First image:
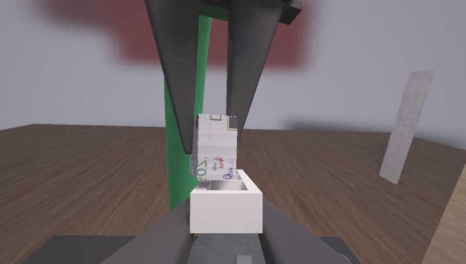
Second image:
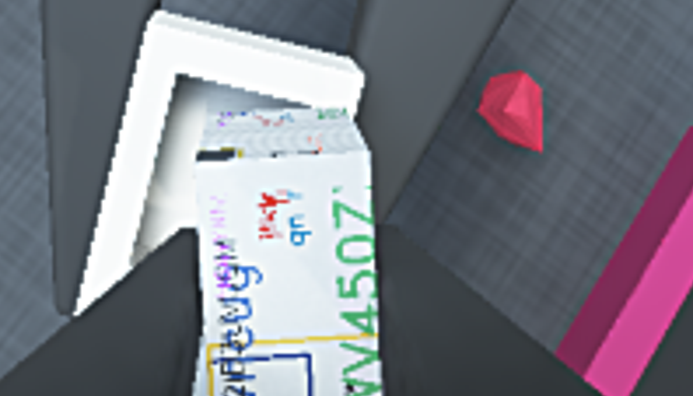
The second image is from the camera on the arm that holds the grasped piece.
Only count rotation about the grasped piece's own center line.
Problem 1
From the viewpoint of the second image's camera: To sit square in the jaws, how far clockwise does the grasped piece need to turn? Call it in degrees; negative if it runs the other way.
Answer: 3
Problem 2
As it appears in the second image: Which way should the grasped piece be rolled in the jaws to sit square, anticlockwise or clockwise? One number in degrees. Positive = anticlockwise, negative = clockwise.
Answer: -3
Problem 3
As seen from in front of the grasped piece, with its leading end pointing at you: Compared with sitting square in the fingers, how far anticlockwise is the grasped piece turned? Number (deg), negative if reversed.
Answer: -3
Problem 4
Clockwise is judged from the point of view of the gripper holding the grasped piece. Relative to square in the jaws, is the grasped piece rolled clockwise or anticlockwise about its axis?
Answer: Anticlockwise
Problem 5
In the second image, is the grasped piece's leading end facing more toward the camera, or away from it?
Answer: Away
